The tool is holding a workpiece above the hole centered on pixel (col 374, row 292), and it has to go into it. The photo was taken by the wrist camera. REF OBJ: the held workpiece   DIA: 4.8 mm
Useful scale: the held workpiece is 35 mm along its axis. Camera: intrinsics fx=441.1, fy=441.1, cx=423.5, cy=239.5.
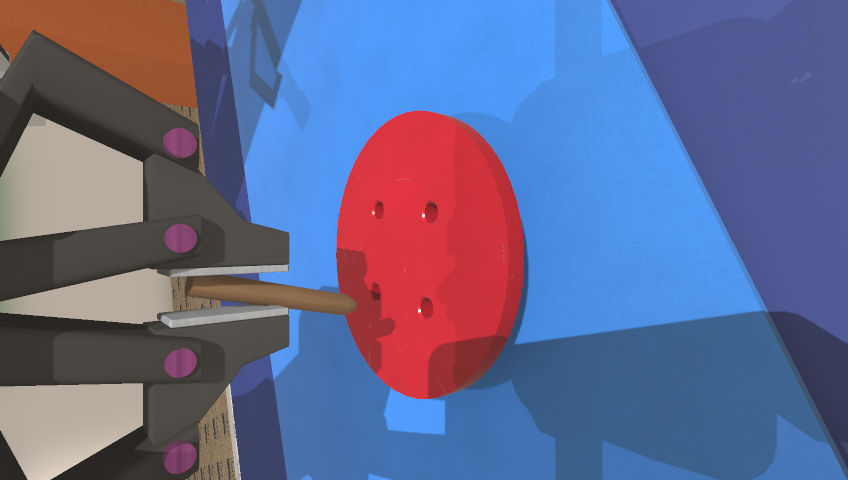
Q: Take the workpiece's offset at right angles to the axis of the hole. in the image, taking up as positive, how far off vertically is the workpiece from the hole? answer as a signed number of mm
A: -3.0 mm
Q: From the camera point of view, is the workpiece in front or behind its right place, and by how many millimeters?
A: In front, 24.4 mm
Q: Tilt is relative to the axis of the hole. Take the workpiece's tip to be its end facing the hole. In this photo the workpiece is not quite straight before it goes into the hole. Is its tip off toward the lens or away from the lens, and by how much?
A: Away from the lens, 6°
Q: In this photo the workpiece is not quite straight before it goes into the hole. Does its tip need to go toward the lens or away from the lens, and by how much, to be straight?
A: Toward the lens, 6°
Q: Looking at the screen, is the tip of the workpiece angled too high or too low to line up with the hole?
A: Too low
